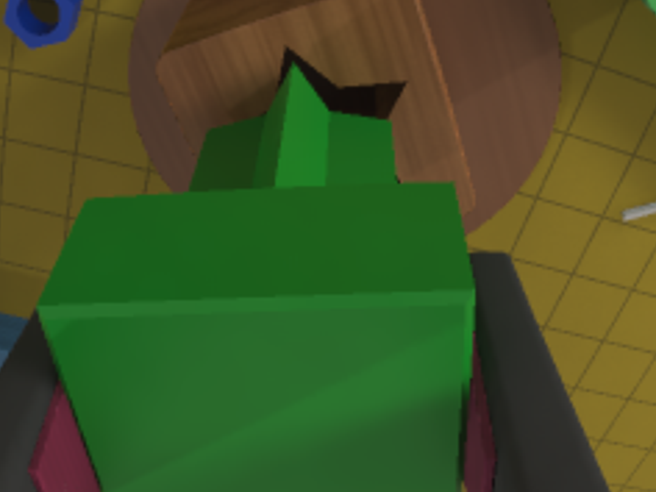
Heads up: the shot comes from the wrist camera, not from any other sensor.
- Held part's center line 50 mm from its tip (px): [283, 318]
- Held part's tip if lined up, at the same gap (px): [320, 141]
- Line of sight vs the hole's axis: 26°
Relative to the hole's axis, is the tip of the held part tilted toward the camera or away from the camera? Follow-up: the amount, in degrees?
0°
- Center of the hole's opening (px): [321, 137]
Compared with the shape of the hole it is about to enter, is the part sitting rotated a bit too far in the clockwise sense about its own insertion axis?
Yes
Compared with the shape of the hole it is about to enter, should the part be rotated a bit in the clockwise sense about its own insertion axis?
No
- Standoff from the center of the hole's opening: 1.8 mm
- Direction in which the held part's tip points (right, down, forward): [-0.02, -0.61, 0.79]
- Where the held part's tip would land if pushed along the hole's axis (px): [301, 144]
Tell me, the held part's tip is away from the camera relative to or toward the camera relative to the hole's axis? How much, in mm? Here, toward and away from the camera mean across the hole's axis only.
Away, 1.7 mm
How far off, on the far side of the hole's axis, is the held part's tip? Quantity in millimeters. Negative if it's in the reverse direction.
1.7
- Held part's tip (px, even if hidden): [300, 148]
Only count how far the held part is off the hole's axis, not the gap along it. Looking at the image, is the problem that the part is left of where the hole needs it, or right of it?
It's left of it.
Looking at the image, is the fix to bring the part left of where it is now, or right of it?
The fix is to bring it right.
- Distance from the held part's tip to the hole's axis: 3.9 mm
